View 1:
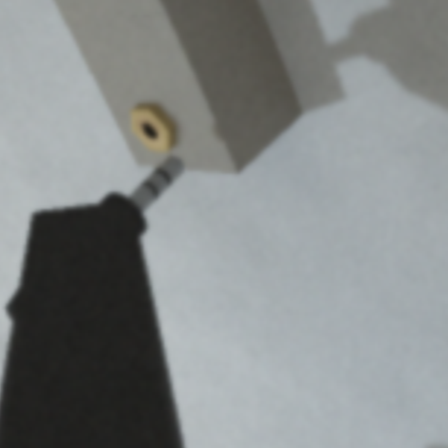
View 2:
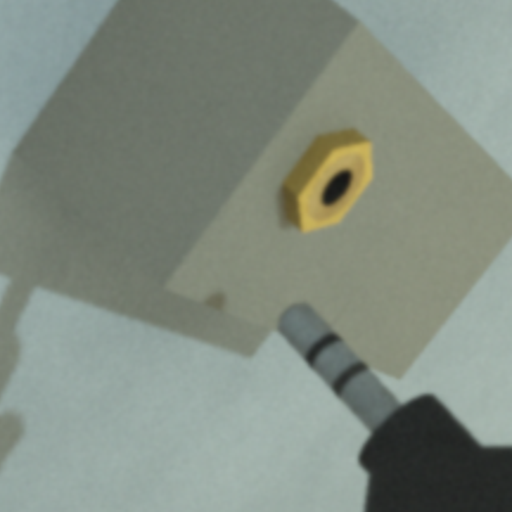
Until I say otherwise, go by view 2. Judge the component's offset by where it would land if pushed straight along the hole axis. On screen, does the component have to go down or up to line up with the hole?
Up

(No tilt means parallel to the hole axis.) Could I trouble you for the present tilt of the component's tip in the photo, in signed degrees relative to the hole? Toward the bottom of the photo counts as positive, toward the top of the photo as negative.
-6°

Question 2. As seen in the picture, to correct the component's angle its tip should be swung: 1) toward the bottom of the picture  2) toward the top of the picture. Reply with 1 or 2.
1

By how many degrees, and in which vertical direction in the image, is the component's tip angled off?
6° up

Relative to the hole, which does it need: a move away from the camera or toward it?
away

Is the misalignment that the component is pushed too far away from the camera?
No
